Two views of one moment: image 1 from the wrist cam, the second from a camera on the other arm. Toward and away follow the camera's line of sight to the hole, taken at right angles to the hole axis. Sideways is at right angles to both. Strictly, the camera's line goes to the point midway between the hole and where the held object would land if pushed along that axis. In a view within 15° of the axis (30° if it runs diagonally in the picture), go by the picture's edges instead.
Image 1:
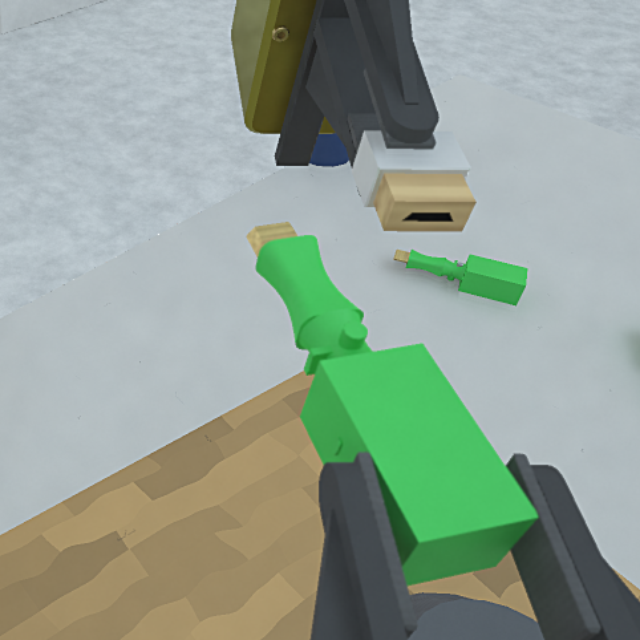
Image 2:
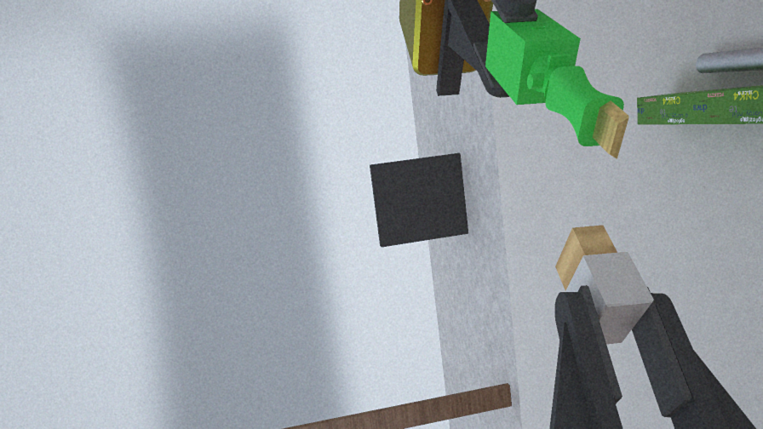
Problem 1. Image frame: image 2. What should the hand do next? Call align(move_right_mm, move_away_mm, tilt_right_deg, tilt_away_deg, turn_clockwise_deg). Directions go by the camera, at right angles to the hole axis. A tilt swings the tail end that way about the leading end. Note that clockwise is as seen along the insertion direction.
align(-19.7, 28.1, 7, -11, 0)
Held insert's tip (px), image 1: (270, 228)
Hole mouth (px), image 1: (429, 216)
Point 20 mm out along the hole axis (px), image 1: (458, 282)
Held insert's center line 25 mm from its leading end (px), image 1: (319, 312)
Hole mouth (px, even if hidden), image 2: (578, 246)
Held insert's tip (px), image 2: (618, 139)
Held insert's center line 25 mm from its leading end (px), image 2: (571, 95)
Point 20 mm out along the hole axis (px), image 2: (553, 193)
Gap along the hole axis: 0.004 m
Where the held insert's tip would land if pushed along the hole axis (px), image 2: (625, 149)
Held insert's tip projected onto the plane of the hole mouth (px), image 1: (268, 216)
